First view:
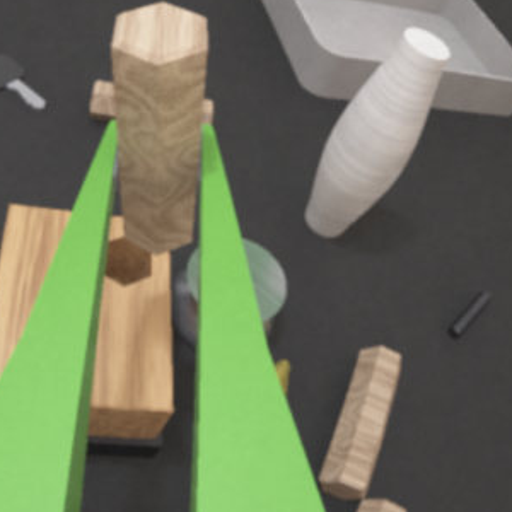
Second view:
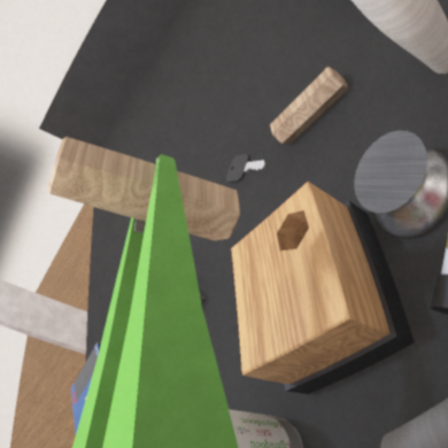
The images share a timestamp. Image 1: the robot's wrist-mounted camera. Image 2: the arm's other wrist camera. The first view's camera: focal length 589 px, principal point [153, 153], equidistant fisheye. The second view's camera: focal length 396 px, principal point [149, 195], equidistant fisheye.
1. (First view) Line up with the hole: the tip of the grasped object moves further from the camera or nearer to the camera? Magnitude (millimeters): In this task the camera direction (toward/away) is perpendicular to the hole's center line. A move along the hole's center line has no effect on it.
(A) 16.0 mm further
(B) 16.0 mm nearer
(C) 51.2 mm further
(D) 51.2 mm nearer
A

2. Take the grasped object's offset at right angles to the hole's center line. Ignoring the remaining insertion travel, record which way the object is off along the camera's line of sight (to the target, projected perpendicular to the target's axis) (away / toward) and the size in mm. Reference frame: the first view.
Toward, 16.0 mm

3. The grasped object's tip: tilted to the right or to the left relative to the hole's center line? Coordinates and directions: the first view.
Right

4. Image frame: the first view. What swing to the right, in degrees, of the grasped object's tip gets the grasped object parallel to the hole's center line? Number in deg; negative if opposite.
-9.6

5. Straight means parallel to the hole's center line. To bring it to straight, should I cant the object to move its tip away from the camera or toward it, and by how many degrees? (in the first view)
Tip toward the camera, 3.1°

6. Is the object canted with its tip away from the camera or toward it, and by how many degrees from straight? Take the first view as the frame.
Tip away from the camera, 3.1°

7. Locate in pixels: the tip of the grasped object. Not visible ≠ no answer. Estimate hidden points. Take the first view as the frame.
[158, 226]

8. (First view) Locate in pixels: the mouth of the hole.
[124, 260]

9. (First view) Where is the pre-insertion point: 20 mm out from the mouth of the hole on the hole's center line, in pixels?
[133, 227]

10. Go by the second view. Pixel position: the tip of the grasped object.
[228, 216]

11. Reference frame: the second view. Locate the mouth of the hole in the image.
[292, 230]

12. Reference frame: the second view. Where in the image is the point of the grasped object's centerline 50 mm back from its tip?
[103, 179]

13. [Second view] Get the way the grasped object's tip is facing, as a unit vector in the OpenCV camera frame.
[0.94, 0.28, 0.22]

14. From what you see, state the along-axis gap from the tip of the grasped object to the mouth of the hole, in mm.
44.7 mm

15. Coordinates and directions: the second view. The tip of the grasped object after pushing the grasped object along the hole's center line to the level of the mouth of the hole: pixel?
[305, 254]

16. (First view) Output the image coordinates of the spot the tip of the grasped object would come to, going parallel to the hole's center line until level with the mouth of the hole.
[135, 302]

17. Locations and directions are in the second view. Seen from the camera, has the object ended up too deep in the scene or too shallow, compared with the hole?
Too shallow

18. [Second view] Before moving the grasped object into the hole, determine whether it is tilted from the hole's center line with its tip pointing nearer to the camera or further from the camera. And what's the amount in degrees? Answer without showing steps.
Nearer, 5.2°

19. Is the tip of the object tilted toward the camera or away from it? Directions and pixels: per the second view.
toward
